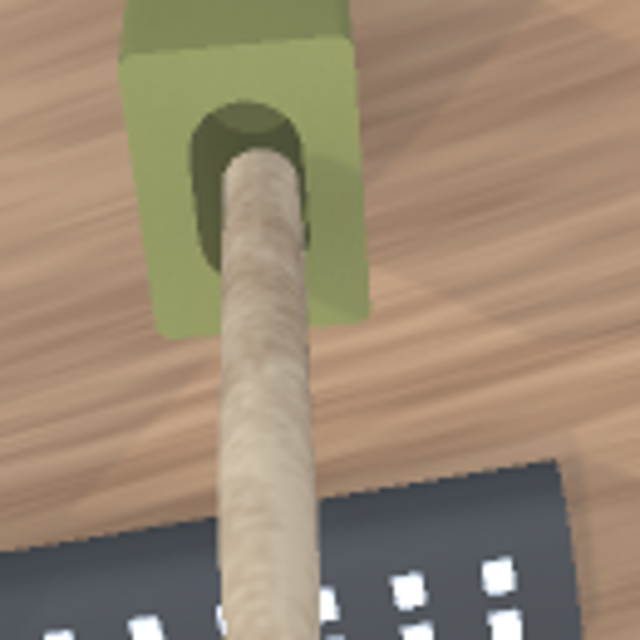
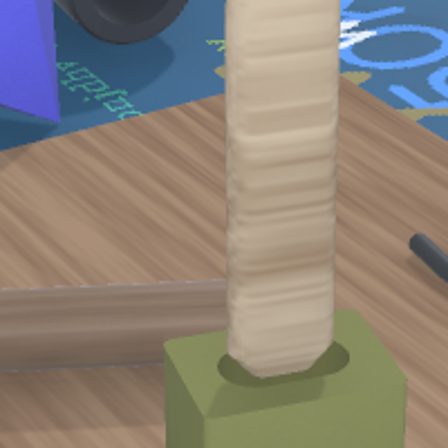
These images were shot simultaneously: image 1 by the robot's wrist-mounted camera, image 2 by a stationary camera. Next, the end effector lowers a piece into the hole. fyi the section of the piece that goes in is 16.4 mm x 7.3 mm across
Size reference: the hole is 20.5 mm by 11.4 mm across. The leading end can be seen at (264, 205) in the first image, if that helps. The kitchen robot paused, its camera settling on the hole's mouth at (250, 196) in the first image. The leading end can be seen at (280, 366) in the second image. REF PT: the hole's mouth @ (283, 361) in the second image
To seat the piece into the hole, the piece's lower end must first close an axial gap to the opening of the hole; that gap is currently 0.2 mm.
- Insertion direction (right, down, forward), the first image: [-0.01, -0.66, 0.75]
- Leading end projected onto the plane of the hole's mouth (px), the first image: (264, 204)
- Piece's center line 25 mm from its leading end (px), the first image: (266, 337)

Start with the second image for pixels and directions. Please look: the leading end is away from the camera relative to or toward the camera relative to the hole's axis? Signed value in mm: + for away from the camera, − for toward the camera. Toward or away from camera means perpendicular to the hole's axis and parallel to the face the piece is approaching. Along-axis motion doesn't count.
-2

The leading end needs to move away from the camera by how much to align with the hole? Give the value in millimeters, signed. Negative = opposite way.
2

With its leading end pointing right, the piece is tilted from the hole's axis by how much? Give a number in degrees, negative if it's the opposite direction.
0
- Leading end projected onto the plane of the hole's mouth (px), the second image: (280, 367)
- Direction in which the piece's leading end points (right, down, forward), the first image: [-0.01, -0.66, 0.75]

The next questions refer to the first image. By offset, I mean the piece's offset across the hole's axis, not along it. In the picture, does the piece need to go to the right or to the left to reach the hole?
It needs to go to the left.

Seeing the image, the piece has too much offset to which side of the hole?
The right
